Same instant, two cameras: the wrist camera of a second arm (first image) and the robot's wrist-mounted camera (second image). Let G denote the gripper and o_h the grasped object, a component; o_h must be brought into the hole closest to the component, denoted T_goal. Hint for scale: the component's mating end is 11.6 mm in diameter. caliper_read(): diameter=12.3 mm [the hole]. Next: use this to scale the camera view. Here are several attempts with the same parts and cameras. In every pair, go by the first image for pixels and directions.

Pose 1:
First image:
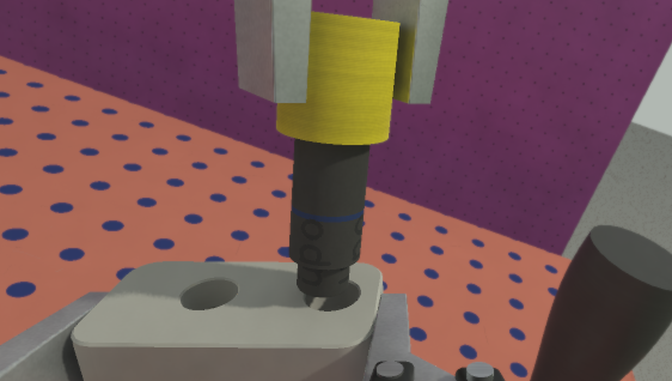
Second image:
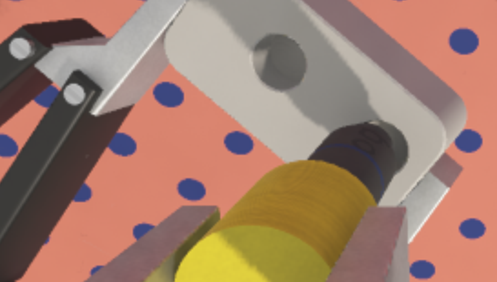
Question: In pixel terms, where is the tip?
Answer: (322,285)
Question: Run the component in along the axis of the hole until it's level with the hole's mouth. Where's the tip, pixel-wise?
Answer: (323,294)
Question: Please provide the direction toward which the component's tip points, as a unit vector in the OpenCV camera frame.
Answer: [-0.12, 0.96, 0.27]

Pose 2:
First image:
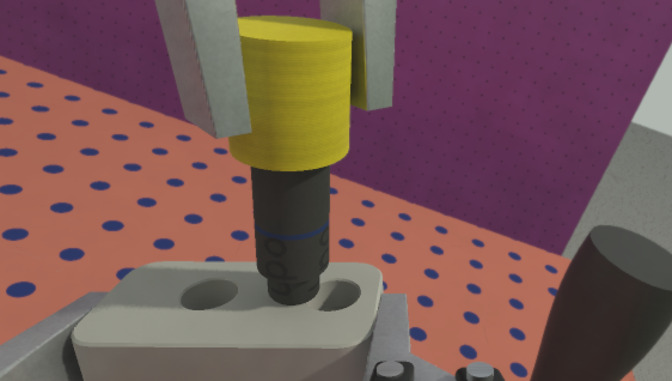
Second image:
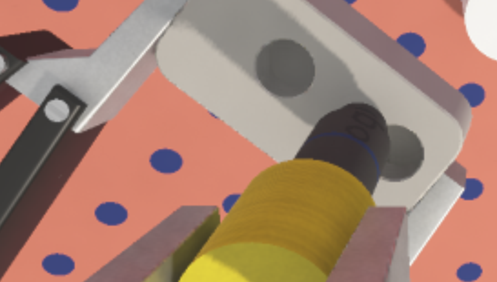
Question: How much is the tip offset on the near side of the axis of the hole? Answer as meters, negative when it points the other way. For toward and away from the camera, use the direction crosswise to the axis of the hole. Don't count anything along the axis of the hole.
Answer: -0.003
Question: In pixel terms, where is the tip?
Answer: (294,289)
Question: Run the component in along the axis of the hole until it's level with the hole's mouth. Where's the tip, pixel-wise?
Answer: (294,292)
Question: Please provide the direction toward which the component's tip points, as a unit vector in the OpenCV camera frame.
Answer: [-0.09, 0.90, 0.43]

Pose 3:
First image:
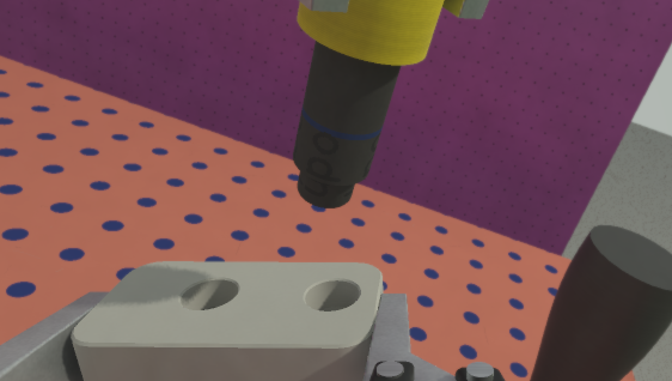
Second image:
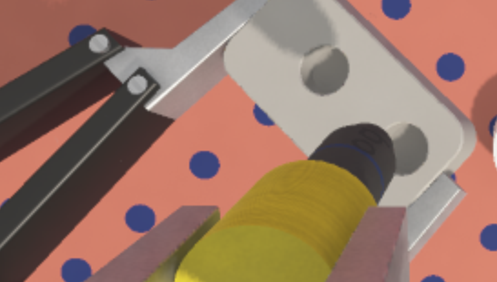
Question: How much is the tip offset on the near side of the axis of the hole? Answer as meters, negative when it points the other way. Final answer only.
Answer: 0.000
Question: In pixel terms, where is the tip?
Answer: (324,191)
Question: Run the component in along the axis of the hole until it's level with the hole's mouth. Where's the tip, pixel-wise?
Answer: (331,293)
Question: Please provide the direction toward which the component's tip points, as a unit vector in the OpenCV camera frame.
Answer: [-0.30, 0.79, 0.53]
